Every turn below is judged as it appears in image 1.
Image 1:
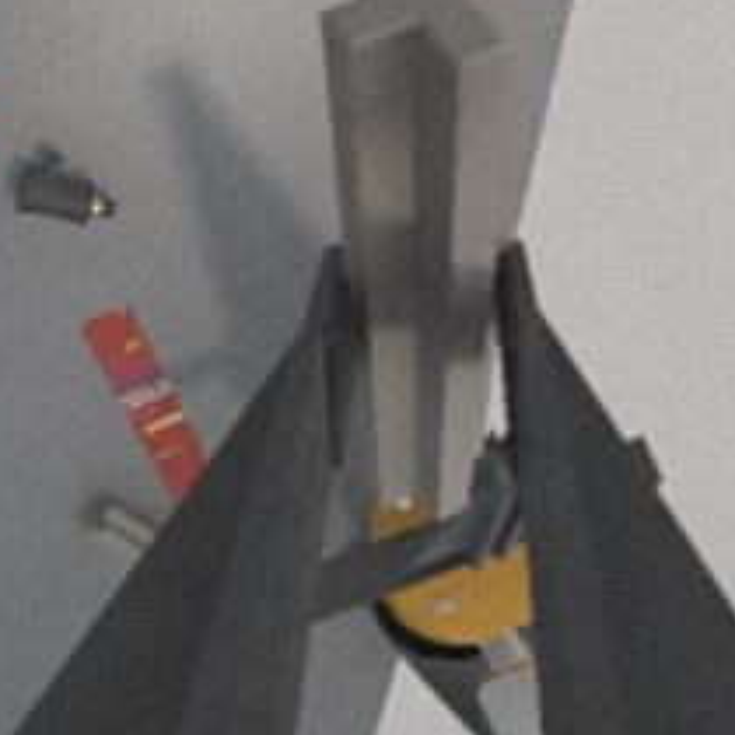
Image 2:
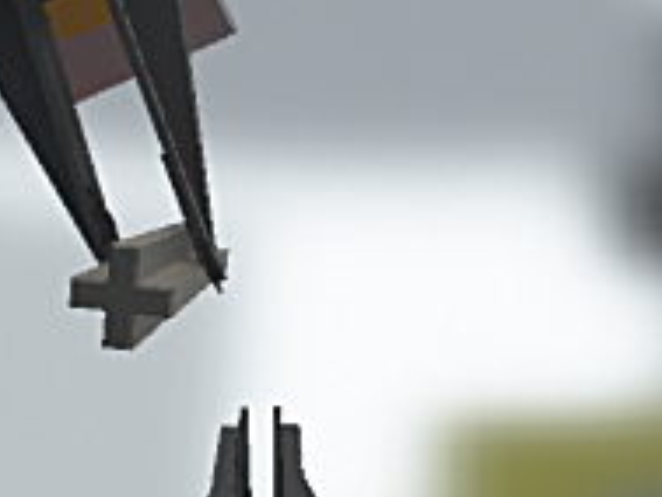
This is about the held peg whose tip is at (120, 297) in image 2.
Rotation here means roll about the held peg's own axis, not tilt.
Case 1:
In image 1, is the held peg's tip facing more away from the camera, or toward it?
Away

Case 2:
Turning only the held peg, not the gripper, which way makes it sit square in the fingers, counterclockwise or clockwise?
Clockwise
